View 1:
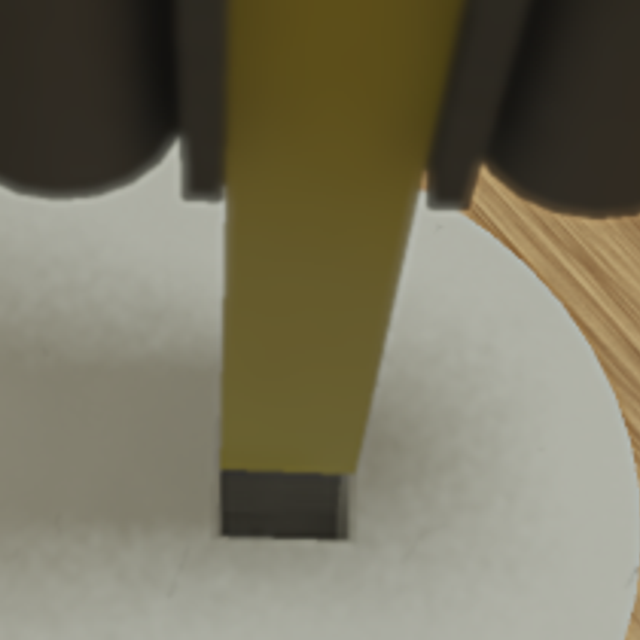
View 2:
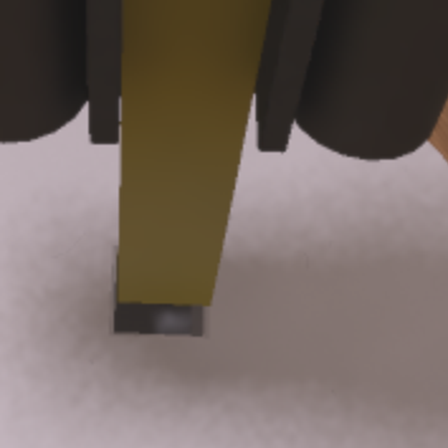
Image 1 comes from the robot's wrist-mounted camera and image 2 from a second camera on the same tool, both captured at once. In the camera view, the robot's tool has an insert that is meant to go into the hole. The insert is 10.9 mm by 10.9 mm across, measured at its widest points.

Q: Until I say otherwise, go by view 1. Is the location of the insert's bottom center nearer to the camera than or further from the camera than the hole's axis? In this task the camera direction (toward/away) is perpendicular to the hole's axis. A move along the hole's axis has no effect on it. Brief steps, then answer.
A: View 1: bottom at x=288, y=415, hole at x=284, y=477
View 2: bottom at x=164, y=265, hole at x=159, y=291
Let g be the gap along the axis, d the offset away from view 1's camera, and s the offset to the right in view 1
s ≈ 0.0 mm
In view 1 it looks 5.2 mm out along the axis: 0.49 g + 0.87 d = 5.2
In view 2 it looks 3.1 mm out along the axis: 0.41 g - 0.91 d - 0.07 s = 3.1
Solving: g = 9.3 mm, d = 0.8 mm
Answer: Further

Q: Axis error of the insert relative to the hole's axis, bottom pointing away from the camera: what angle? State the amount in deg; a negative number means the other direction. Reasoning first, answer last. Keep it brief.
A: Bottom at x=288, y=415
30 mm back along its center line: x=313, y=194
If it were straight, that would be at x=305, y=168
The difference has a component of 24.7 px nearer to the camera
At about 12.22 px/mm, that's 24.7 / 12.22 = 2.0 mm
Its back end leans asin(2.0 / 30) = 4° that way, so its bottom points further from the camera
Answer: 4

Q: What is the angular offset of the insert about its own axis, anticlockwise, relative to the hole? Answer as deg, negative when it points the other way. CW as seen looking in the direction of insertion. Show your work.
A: Across its bottom, its midline runs from x=230, y=412 to x=347, y=417
Matched to the hole, that would run from x=230, y=412 to x=347, y=417
So it's rolled about 0°
Answer: 0
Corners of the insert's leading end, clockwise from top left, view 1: x=232, y=361, x=347, y=366, x=347, y=470, x=227, y=465
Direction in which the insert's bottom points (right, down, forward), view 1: [0.01, 0.42, 0.91]
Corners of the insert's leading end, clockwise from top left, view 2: x=125, y=229, x=204, y=232, x=204, y=303, x=122, y=299
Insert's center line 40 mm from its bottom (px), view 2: x=187, y=39
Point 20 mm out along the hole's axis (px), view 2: x=171, y=218
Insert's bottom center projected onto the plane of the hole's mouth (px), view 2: x=159, y=296
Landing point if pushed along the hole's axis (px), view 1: x=284, y=470
